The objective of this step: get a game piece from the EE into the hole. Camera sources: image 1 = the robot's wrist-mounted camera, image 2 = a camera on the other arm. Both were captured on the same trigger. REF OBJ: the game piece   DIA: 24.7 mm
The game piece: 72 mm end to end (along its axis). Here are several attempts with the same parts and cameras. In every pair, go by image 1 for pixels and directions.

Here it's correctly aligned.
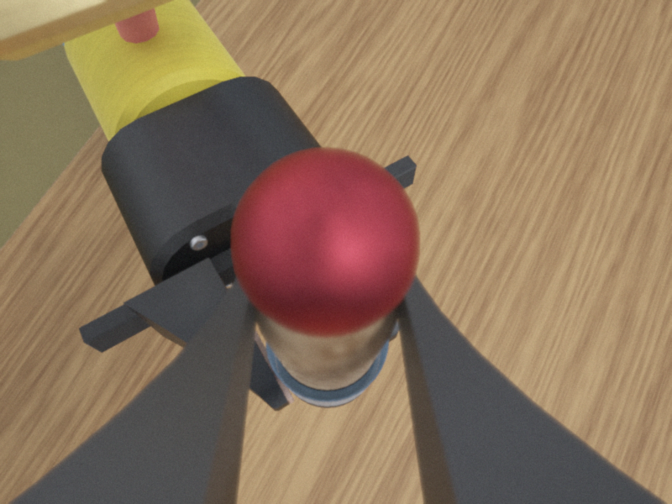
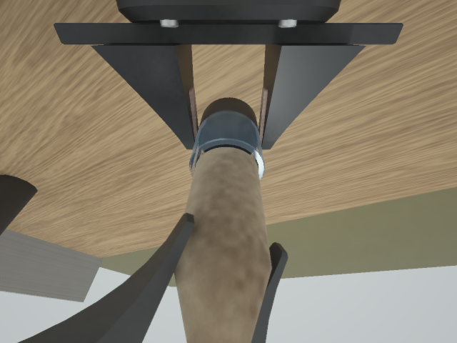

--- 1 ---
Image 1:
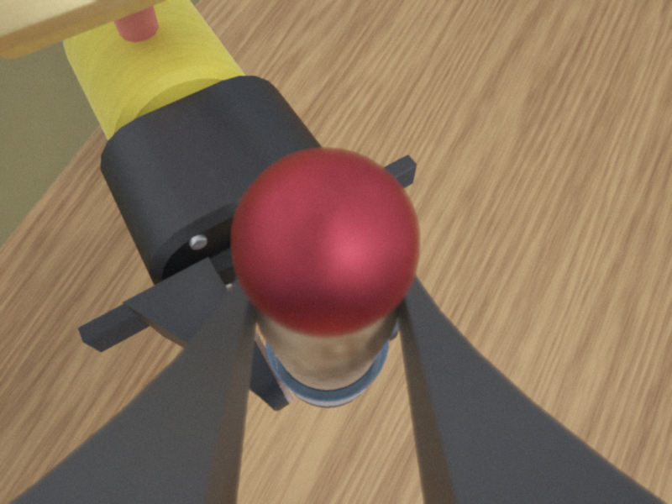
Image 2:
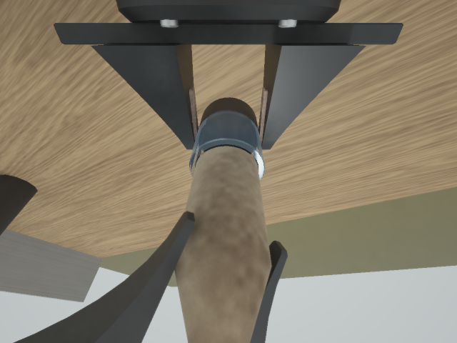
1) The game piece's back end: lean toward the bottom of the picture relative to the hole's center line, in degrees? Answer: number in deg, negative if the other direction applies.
0.0
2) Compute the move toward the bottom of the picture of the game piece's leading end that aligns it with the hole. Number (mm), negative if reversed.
0.0

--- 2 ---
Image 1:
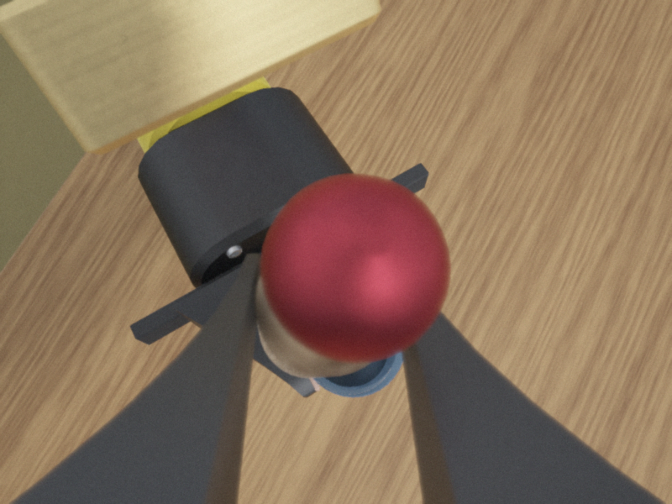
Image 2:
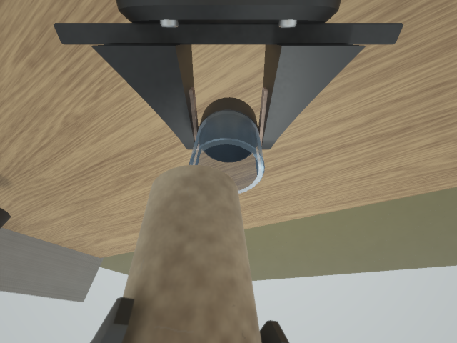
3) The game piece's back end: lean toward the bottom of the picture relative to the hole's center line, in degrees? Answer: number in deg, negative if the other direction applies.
-0.6
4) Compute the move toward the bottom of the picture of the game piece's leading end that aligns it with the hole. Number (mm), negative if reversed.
2.6

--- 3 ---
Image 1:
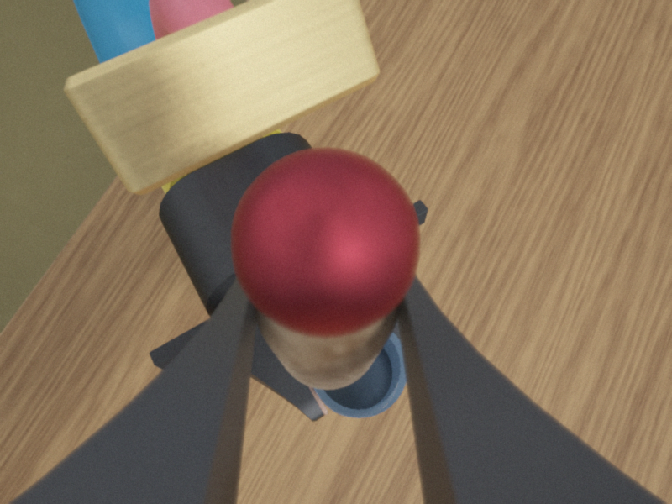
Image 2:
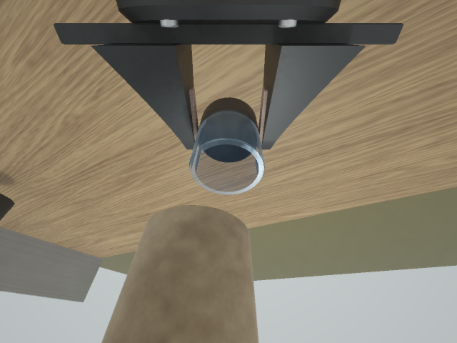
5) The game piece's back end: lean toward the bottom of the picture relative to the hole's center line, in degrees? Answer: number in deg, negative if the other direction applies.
-1.2
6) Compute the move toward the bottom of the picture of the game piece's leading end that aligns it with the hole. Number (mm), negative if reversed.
3.6

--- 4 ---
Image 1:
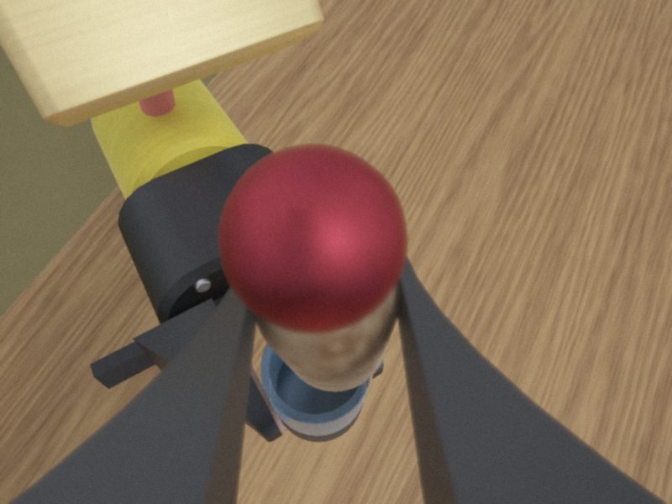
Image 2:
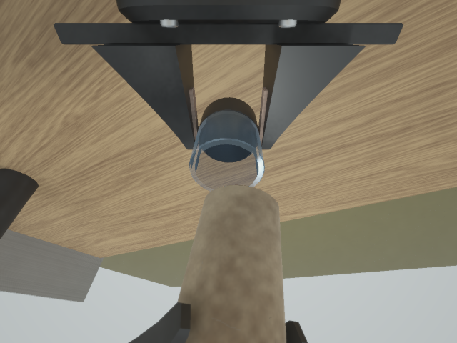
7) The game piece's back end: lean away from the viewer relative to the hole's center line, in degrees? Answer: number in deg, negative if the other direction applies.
-7.4
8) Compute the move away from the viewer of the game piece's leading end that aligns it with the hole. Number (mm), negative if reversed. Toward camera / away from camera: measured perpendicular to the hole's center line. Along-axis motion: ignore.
-1.8
